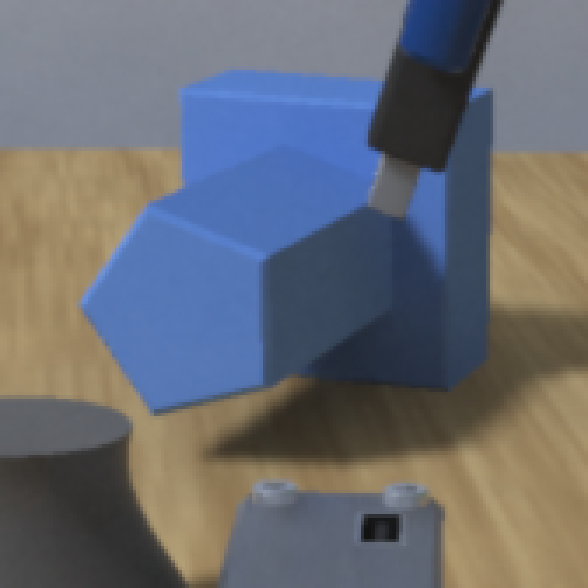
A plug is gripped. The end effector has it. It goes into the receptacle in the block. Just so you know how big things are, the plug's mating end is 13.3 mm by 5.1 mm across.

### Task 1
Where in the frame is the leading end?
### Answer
[386, 205]
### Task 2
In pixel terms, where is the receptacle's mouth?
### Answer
[380, 528]
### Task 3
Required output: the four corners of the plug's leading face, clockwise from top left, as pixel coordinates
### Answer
[369, 190], [405, 203], [403, 220], [366, 207]
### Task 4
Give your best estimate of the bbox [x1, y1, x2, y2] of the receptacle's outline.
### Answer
[359, 514, 401, 543]
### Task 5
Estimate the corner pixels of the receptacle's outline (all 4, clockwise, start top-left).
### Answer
[362, 514], [401, 515], [399, 543], [359, 542]
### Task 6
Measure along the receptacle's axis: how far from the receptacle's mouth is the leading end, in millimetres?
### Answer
44.5 mm
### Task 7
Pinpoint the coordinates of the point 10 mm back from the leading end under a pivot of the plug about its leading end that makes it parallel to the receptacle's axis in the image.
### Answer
[386, 128]
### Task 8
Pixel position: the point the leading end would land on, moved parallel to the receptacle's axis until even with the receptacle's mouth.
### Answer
[384, 525]
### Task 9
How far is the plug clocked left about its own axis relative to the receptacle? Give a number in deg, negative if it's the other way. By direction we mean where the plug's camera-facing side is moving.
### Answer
0
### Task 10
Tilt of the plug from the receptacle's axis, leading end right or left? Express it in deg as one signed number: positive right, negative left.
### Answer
-19
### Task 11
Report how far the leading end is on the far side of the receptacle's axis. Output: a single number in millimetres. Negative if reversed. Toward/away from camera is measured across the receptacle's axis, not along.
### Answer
1.4
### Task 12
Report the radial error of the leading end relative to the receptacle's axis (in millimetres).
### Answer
1.5
